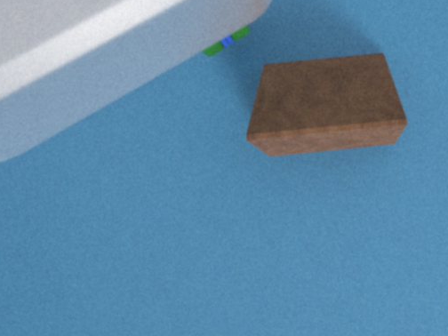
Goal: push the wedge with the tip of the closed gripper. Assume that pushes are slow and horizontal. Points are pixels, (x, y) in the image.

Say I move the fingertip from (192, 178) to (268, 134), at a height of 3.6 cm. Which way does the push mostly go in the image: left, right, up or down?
right

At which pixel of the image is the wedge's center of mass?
(327, 109)

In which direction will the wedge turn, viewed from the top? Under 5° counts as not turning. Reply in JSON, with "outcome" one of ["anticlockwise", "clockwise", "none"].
{"outcome": "none"}
